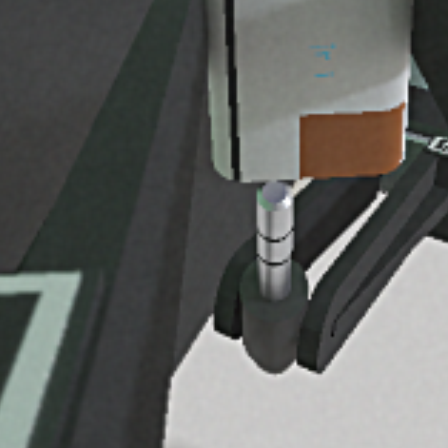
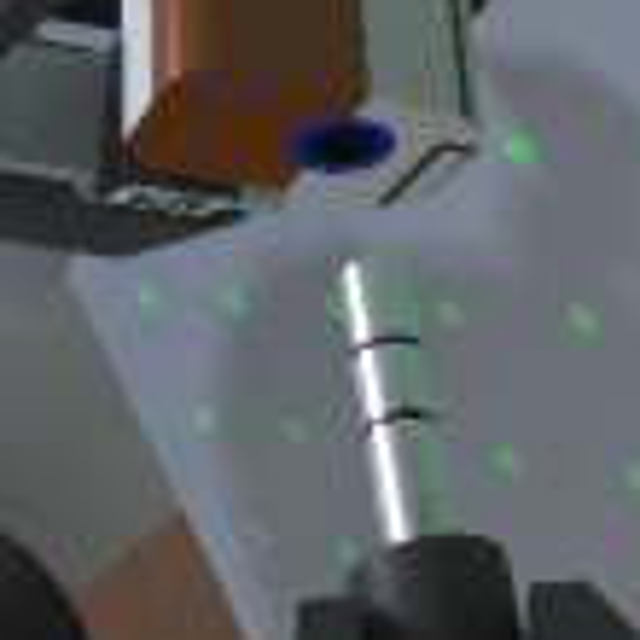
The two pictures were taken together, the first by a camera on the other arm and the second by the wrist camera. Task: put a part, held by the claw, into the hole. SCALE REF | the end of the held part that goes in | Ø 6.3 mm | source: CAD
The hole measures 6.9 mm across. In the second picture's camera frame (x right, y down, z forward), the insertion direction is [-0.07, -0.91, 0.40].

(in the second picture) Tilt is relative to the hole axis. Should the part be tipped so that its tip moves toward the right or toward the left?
Its tip should move toward the right.

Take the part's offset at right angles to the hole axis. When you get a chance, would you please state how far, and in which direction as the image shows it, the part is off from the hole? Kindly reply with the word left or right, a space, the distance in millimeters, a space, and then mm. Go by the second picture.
right 1.8 mm

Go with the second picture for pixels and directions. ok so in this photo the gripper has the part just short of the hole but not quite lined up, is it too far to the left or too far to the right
too far to the right

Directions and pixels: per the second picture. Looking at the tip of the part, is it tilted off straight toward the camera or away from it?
Away

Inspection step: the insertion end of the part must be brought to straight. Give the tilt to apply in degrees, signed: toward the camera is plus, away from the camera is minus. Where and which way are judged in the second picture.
8°
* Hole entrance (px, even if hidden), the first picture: [287, 136]
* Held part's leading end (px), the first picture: [274, 191]
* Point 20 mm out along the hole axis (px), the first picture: [288, 222]
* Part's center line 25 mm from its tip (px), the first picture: [274, 272]
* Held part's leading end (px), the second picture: [371, 269]
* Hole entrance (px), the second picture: [342, 145]
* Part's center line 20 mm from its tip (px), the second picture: [407, 463]
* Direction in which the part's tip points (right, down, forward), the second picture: [-0.15, -0.84, 0.52]
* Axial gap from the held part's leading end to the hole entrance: 12.0 mm
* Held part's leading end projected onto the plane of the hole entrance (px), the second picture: [362, 152]
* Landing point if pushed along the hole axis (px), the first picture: [273, 138]

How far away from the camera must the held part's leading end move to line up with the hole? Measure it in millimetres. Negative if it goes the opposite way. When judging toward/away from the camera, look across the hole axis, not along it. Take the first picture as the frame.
0.6

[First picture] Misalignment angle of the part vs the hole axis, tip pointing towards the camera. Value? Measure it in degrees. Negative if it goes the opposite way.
9

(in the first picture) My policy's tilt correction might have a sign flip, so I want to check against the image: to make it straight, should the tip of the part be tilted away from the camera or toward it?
The tip should be tilted away from the camera.
